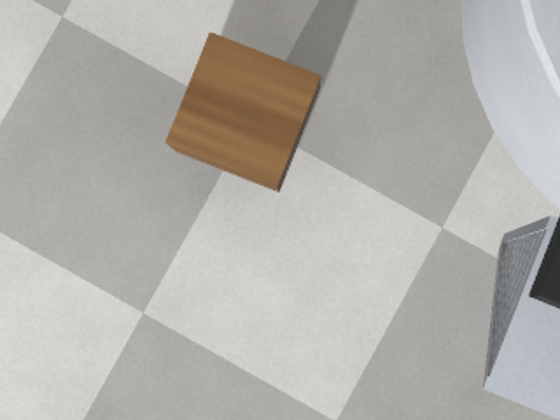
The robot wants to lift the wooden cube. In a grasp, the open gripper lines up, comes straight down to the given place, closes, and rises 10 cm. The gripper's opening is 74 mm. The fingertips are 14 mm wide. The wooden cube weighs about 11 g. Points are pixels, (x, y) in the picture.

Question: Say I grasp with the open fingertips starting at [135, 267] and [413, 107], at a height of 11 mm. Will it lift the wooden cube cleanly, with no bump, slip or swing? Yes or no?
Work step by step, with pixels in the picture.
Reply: Way in: clear.
The fingers overlap it by 15 mm from their tips.
They only catch its edge, so the first finger pushes it aside.
Answer: No
